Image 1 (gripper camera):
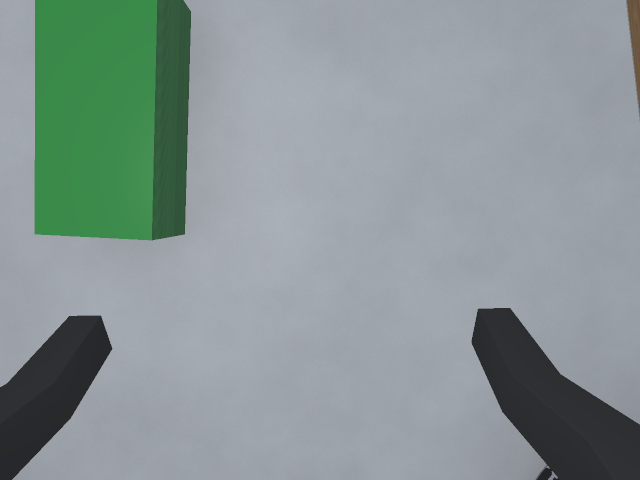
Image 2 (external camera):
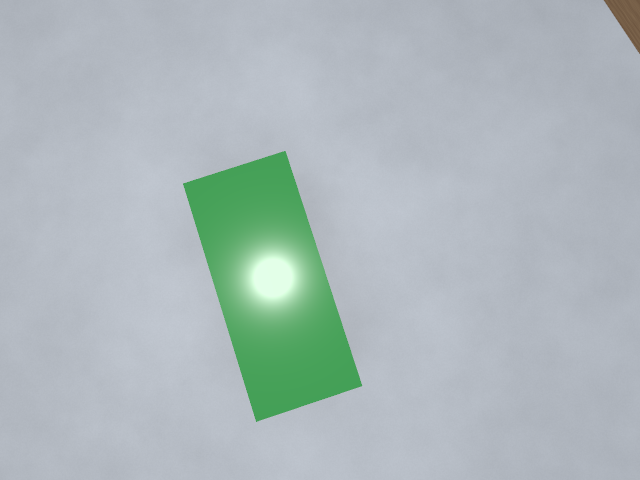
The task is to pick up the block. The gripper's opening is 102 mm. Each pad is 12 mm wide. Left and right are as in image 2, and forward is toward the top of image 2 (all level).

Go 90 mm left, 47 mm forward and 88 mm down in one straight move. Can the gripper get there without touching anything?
No.
